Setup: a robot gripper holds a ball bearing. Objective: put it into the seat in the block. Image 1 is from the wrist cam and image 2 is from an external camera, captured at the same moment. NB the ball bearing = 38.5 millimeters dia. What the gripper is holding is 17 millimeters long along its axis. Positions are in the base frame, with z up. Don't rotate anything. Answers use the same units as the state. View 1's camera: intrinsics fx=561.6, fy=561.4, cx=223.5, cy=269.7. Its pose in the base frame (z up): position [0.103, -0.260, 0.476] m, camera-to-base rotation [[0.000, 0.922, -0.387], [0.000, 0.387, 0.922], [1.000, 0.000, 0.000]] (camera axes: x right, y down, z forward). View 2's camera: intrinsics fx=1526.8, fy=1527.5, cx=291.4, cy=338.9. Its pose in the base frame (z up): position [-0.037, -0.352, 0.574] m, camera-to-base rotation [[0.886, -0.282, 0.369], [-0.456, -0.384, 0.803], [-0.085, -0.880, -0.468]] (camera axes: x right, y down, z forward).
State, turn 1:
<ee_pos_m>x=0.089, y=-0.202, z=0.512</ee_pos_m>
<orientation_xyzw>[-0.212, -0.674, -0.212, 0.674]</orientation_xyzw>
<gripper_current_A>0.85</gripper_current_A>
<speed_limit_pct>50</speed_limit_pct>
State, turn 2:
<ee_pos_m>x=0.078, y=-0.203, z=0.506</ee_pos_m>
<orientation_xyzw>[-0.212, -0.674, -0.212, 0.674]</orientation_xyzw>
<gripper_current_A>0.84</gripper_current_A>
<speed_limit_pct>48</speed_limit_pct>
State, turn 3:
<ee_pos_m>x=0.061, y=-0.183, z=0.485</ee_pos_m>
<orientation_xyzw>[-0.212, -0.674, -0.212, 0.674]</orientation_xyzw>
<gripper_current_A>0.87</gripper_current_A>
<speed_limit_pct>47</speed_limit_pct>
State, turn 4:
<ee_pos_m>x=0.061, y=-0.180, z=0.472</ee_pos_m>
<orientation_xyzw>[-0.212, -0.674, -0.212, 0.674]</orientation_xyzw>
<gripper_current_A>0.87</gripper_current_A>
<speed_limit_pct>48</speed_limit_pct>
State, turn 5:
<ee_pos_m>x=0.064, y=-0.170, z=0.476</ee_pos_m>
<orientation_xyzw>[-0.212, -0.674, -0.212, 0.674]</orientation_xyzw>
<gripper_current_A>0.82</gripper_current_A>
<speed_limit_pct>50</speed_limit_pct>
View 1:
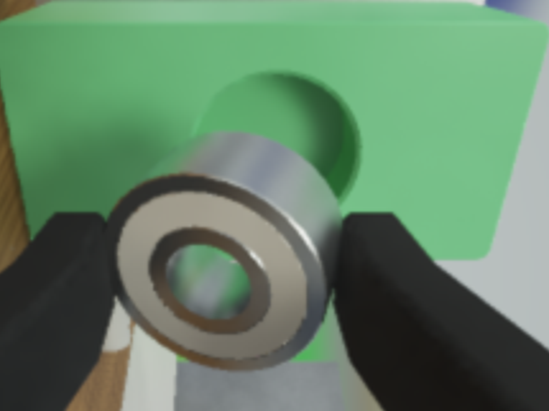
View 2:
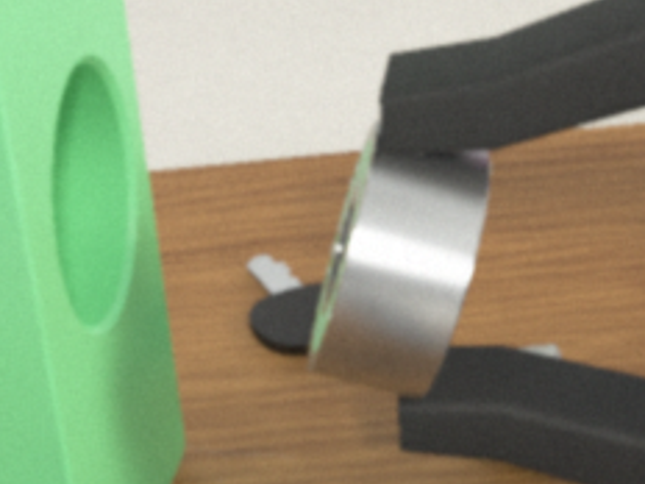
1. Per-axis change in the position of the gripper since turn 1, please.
x=-0.025, y=0.032, z=-0.036
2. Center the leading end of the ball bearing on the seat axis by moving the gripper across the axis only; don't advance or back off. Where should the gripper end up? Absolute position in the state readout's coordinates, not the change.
x=0.064, y=-0.171, z=0.485
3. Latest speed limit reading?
50%
